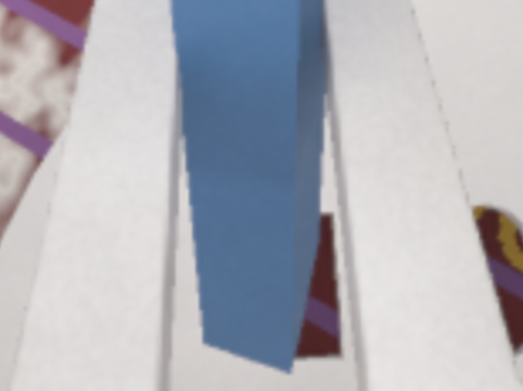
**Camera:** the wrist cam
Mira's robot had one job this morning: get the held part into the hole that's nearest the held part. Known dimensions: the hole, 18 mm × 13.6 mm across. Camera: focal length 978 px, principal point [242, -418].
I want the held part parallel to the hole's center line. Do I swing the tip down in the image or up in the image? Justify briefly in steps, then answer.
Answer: Tip at [263, 290]
50 mm back along its center line: [259, 88]
If it were straight, that would be at [264, 300]
The difference has a component of 213.2 px up in the image
At about 11.3 px/mm, that's 213.2 / 11.3 = 18.9 mm
Its back end leans asin(18.9 / 50) = 22° that way, so its tip points down in the image
Answer: up
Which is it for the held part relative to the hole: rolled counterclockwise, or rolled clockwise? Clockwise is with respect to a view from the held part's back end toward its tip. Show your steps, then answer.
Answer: Across its tip, its midline runs from [221, 276] to [305, 303]
Matched to the hole, that would run from [219, 291] to [306, 288]
So it's rolled about 17° clockwise
Answer: clockwise
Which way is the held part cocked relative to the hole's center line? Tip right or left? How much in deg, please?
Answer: 0°
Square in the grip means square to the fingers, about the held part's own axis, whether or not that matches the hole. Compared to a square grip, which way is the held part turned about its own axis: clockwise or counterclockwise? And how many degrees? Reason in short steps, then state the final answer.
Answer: Across its tip, its midline runs from [221, 276] to [305, 303]
Square in the fingers, that would run from [219, 291] to [306, 288]
So it's rolled about 17° clockwise
Answer: clockwise, 17°
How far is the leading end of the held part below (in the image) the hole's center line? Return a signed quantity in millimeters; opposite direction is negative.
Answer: 0.4
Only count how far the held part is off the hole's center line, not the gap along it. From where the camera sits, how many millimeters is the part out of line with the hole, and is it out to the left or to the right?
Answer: 4.7 mm, to the left
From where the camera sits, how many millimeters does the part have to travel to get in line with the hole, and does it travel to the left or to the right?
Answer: 4.7 mm, to the right
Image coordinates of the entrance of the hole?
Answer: [294, 284]
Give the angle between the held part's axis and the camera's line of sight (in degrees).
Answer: 21°
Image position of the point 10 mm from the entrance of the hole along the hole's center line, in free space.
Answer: [296, 285]
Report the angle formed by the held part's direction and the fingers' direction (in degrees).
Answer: 81°
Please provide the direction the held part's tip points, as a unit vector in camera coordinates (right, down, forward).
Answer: [0.02, 0.84, 0.54]
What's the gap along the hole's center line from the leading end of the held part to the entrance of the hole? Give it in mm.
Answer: Unclear when looking along the axis: about 12 to 32 mm. A look from the side would help.
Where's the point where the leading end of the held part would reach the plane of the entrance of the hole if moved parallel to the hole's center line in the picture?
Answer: [262, 288]
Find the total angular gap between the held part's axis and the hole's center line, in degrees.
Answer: 22°
